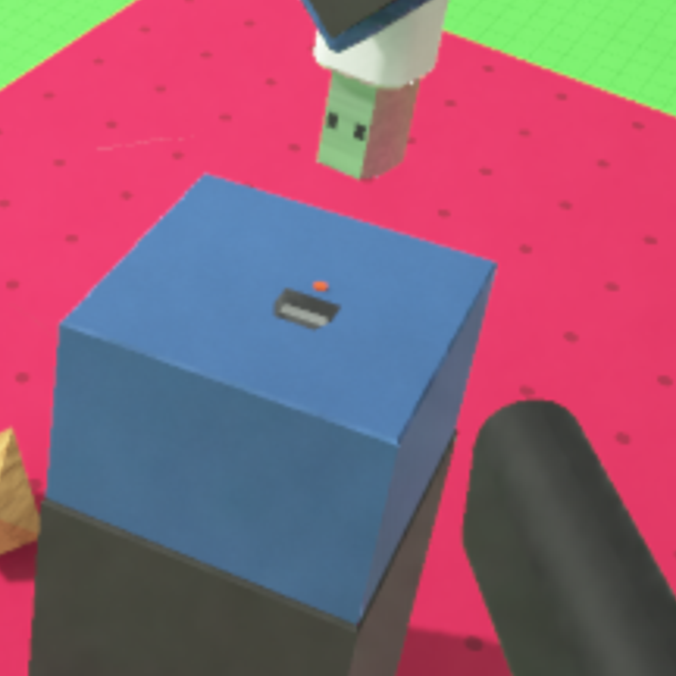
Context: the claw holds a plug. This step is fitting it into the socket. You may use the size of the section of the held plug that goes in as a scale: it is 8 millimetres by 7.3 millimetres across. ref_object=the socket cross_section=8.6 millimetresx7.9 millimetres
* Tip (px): (355, 161)
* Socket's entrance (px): (304, 309)
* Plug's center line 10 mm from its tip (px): (370, 80)
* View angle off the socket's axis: 56.6°
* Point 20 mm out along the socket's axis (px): (326, 187)
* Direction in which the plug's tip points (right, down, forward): [-0.06, 0.85, 0.53]
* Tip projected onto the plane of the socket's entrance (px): (303, 434)

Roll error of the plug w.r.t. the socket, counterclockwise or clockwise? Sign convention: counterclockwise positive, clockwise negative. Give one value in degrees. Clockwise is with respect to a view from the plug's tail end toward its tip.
-13.5

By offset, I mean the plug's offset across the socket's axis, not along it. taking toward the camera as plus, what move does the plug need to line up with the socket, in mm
-28 mm

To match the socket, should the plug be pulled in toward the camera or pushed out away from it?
Pushed out
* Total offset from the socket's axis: 28 mm
